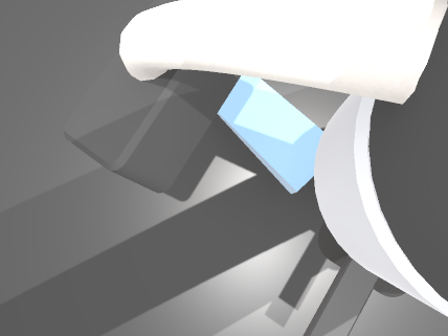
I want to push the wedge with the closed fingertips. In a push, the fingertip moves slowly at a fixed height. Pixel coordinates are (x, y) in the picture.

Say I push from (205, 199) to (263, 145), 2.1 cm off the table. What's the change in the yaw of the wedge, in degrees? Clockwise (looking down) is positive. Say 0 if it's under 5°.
0
